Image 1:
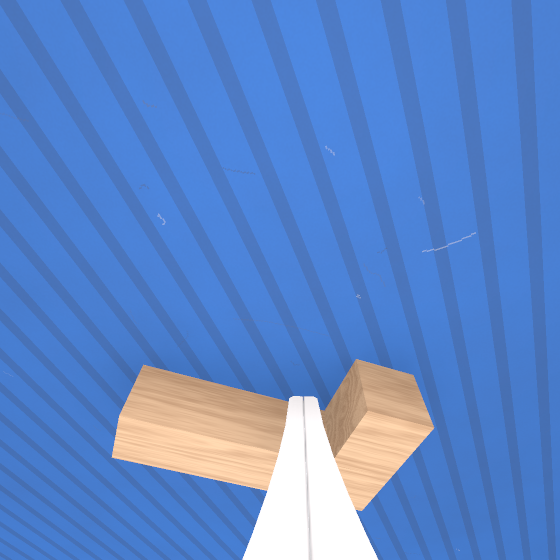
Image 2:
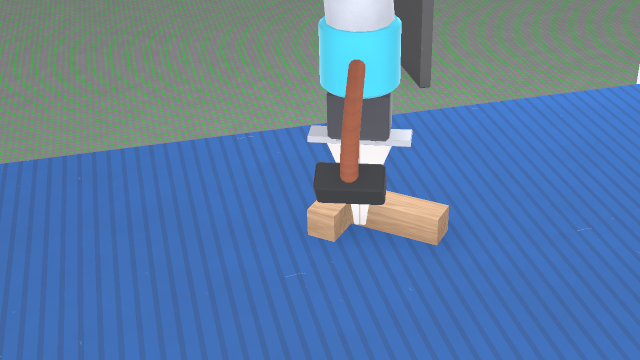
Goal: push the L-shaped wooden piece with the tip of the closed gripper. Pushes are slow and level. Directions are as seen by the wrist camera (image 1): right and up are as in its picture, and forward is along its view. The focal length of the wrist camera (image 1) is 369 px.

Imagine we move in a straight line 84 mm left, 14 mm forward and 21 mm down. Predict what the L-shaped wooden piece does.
It slides, and turns counterclockwise by about 15° (seen from above).

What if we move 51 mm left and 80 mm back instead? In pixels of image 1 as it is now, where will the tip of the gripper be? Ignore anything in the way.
(49, 545)

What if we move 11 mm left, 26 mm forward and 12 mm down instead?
(275, 409)

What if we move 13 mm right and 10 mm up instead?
(334, 376)

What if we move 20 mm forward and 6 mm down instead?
(300, 400)
